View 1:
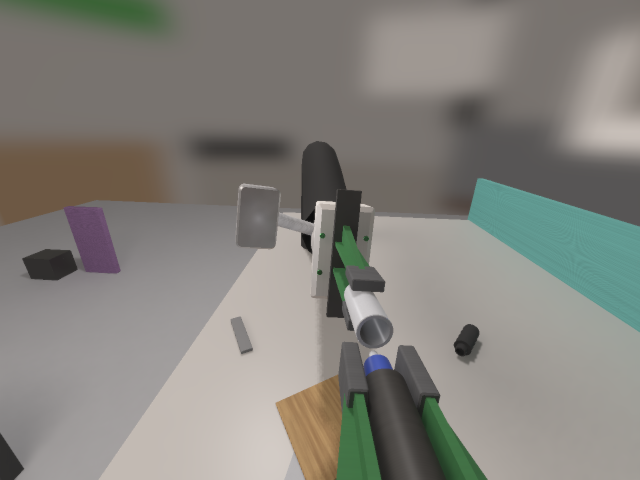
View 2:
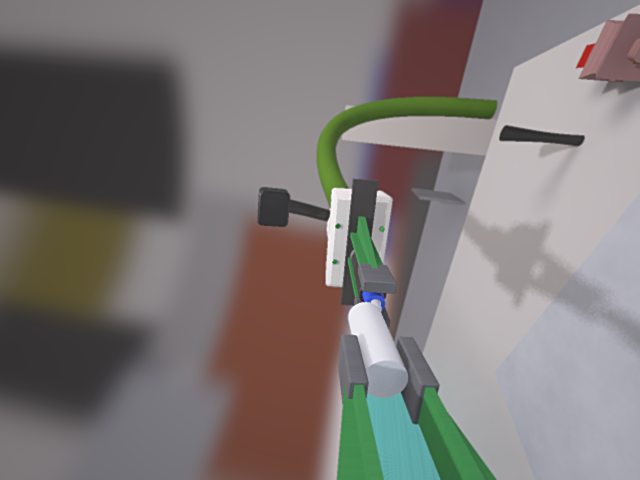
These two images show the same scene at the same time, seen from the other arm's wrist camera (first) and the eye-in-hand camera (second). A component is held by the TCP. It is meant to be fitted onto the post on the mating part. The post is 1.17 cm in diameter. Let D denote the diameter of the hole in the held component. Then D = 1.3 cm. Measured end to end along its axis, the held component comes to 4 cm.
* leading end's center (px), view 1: (374, 332)
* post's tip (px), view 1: (373, 354)
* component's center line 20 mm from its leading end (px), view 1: (365, 310)
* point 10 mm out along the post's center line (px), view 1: (368, 339)
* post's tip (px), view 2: (377, 311)
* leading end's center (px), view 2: (364, 316)
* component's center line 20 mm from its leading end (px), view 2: (373, 342)
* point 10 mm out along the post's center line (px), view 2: (381, 322)
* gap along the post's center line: 4.8 mm
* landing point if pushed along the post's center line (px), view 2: (363, 311)
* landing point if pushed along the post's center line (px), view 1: (377, 339)
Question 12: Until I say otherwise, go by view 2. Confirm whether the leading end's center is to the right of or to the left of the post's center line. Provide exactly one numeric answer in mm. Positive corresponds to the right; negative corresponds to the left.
-7.2
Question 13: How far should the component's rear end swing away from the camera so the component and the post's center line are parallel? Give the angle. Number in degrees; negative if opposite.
0
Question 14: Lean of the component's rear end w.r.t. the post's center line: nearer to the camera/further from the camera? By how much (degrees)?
0°
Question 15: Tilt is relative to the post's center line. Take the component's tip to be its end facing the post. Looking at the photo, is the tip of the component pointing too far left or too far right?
It's pointing too far left.
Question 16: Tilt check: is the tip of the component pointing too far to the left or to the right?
left
